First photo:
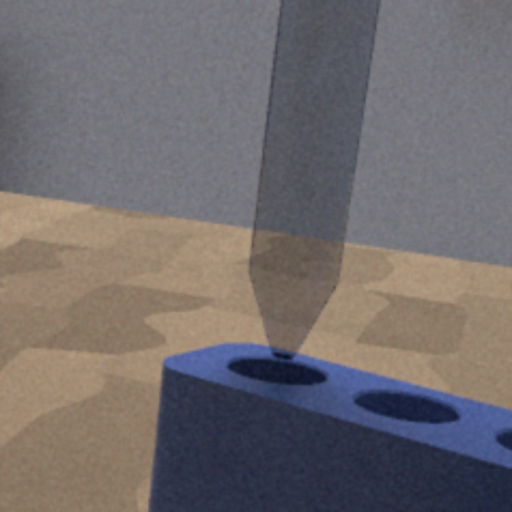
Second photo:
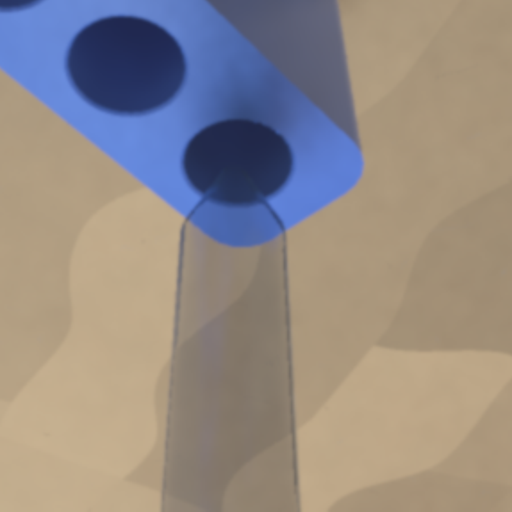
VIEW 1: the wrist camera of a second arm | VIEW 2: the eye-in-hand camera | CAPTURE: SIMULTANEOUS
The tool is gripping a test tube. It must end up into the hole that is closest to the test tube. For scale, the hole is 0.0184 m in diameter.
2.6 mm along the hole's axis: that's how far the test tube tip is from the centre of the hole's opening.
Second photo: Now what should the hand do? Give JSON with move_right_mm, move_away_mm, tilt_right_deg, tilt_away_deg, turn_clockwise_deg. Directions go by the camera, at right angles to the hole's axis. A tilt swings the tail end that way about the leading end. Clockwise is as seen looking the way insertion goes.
{"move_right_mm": 0.7, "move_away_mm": 0.0, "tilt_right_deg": 0, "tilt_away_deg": 0, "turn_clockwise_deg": 0}
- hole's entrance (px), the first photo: (277, 369)
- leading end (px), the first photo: (282, 356)
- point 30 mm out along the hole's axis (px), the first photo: (299, 203)
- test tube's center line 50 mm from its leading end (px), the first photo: (321, 67)
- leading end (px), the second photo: (233, 174)
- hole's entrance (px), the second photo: (237, 164)
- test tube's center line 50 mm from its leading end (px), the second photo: (231, 436)
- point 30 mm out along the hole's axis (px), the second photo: (237, 299)
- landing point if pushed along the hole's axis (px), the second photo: (233, 164)
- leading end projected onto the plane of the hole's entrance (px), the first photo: (280, 370)

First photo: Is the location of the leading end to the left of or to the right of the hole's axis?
right

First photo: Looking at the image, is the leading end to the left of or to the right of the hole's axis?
right
